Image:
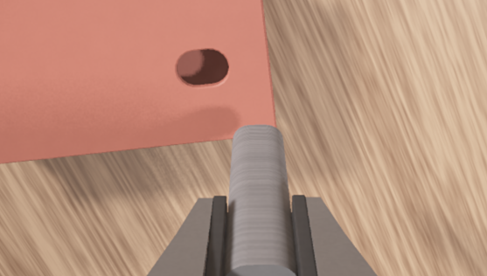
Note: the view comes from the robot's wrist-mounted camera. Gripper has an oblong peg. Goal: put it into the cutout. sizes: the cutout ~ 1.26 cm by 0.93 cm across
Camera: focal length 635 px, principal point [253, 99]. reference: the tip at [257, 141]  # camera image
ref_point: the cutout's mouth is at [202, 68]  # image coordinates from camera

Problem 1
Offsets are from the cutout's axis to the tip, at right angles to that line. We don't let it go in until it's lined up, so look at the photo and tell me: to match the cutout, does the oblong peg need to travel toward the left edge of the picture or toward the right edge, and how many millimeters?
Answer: Toward the left edge, 14.1 mm
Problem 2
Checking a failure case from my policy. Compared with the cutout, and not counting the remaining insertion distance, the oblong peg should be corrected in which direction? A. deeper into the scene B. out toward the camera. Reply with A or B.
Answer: B
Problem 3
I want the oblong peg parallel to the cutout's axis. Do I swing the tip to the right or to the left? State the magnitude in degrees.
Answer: 0°
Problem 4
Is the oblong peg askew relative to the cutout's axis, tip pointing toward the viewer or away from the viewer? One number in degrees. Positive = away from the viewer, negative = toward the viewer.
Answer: 0
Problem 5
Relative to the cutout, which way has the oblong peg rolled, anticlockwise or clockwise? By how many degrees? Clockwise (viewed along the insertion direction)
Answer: 6° clockwise
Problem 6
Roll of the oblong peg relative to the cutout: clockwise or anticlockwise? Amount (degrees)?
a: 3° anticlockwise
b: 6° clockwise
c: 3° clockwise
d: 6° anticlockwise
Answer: b
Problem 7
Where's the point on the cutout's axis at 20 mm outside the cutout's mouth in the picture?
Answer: [195, 98]
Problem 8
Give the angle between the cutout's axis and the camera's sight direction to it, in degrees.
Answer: 19
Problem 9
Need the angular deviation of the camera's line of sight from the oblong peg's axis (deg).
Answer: 25
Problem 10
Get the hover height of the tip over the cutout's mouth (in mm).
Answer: 19.0
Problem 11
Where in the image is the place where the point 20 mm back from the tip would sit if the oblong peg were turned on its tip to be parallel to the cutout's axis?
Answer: [258, 185]
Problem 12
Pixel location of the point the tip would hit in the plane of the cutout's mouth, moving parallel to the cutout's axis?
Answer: [257, 108]
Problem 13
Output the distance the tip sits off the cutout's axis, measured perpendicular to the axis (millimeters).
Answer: 16.7
